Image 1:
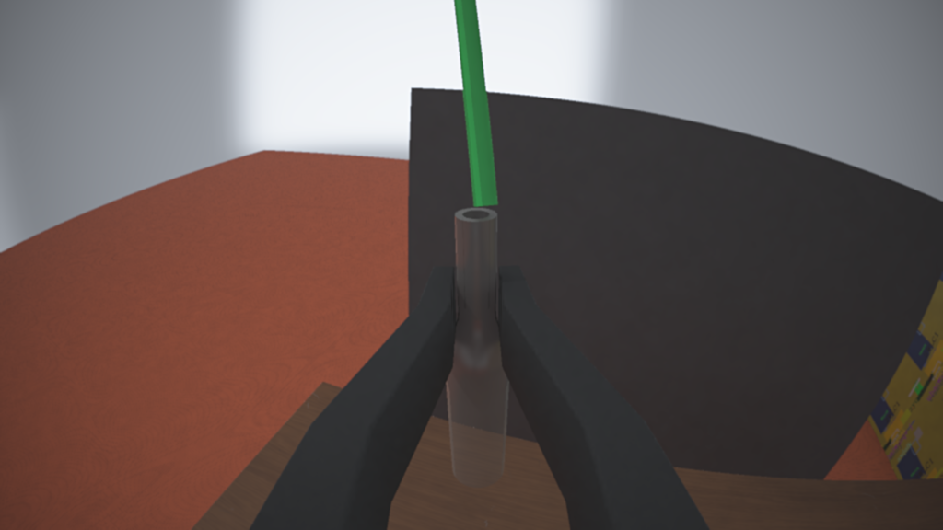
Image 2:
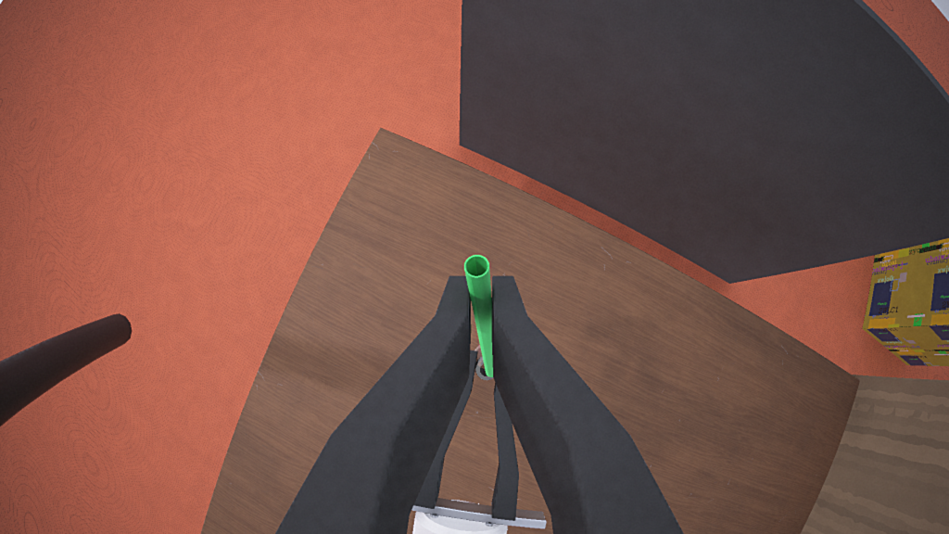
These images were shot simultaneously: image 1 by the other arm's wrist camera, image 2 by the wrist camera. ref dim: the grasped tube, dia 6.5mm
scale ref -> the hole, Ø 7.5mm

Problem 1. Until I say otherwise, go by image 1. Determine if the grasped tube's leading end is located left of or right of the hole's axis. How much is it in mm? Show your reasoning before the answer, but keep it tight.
Tip at (485, 205), hole at (476, 214)
Gap along the axis ≈ 2.6 mm
Pushed straight in, it lands at (485, 214)
Its miss has a component of 10.0 px right
Scale that way ≈ 3.62 px/mm
Offset = 10.0 / 3.62 = 2.8 mm
So: Right, 2.8 mm
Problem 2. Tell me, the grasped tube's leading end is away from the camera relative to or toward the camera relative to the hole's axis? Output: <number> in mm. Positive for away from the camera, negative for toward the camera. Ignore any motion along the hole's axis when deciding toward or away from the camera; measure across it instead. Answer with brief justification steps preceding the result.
Tip at (485, 205), hole at (476, 214)
Gap along the axis ≈ 2.6 mm
Pushed straight in, it lands at (485, 214)
Its miss has a component of 0.2 px toward the camera
Scale that way ≈ 1.18 px/mm
Offset = 0.2 / 1.18 = 0.2 mm
So: -0.2
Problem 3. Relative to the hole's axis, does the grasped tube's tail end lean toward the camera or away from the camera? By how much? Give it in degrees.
Away, 18°
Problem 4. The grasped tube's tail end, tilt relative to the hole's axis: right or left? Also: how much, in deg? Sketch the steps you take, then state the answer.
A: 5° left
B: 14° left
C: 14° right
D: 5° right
Tip at (485, 205)
50 mm back along its center line: (468, 34)
If it were straight, that would be at (484, 19)
The difference has a component of 16.2 px left
At about 3.75 px/mm, that's 16.2 / 3.75 = 4.3 mm
Its tail end leans asin(4.3 / 50) = 5° that way, so its tip points right
So: A
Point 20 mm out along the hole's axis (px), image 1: (475, 142)
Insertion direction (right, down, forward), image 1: [0.02, 0.90, 0.44]
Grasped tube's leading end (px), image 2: (491, 371)
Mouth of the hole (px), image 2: (486, 369)
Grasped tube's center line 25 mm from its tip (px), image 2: (490, 360)
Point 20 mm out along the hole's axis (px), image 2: (486, 373)
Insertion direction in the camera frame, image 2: [0.04, 0.13, 0.99]
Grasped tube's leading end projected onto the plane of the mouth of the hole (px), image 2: (491, 370)
